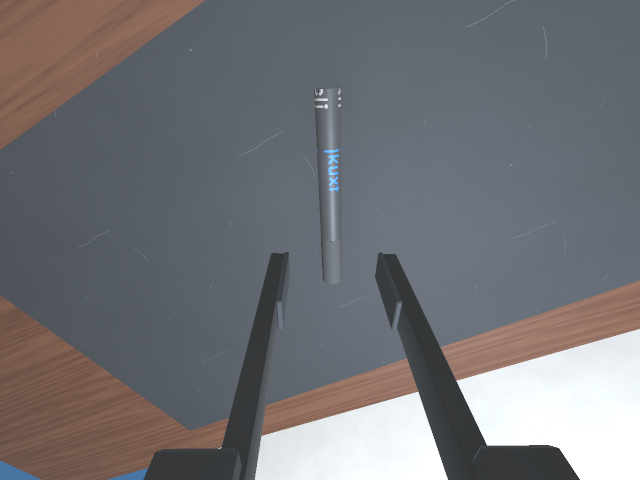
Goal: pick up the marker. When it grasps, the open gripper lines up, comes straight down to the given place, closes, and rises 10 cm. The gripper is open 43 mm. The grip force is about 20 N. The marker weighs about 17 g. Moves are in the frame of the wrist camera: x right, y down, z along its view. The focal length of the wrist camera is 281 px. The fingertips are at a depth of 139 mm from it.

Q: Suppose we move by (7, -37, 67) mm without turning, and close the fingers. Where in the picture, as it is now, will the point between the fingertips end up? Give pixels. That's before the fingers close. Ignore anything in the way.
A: (338, 206)

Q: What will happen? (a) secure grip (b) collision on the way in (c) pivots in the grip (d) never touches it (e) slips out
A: a

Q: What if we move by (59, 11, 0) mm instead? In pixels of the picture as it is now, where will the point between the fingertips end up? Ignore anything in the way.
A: (453, 286)

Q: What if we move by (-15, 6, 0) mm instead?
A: (302, 276)

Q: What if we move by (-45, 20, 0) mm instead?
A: (242, 305)

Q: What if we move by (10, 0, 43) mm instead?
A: (346, 258)

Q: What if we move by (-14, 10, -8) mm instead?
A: (304, 288)

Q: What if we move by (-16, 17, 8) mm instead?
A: (301, 295)

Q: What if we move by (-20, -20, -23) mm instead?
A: (286, 221)

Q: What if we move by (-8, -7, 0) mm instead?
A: (317, 249)
